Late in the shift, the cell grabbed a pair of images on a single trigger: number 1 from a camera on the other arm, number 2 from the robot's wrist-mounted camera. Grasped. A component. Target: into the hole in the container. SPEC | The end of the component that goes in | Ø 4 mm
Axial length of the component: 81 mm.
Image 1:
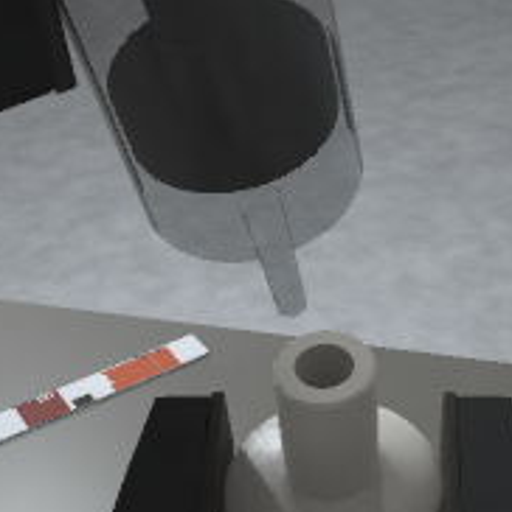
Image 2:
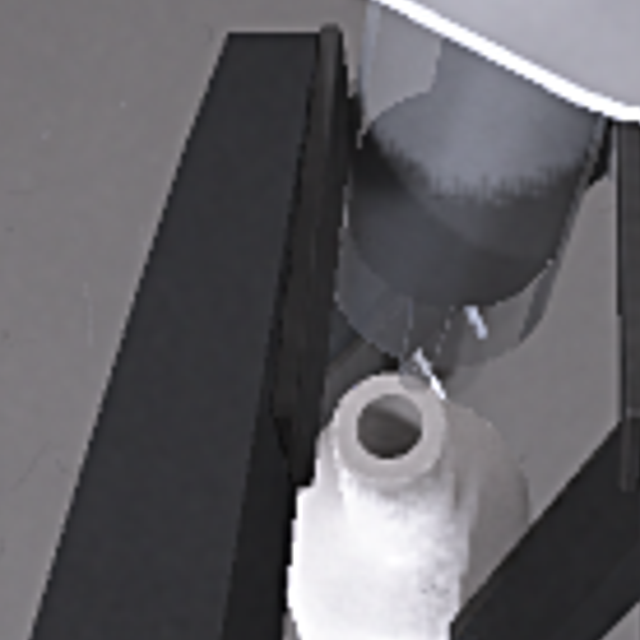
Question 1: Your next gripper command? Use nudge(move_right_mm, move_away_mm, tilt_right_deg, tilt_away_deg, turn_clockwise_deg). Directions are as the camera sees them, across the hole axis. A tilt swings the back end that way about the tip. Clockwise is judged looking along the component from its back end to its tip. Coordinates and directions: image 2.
nudge(-3.1, 0.9, -10, -1, 0)
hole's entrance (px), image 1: (324, 365)
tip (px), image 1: (292, 305)
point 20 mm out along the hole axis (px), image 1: (313, 236)
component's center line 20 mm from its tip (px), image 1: (253, 178)
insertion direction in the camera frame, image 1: [0.01, 0.74, 0.68]
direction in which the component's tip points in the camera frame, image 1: [0.11, 0.62, 0.78]
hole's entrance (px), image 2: (389, 426)
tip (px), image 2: (414, 377)
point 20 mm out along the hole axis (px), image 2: (376, 334)
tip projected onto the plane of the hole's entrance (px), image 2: (420, 429)
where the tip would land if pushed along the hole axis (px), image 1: (299, 377)

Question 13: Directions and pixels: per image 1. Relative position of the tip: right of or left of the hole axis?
left
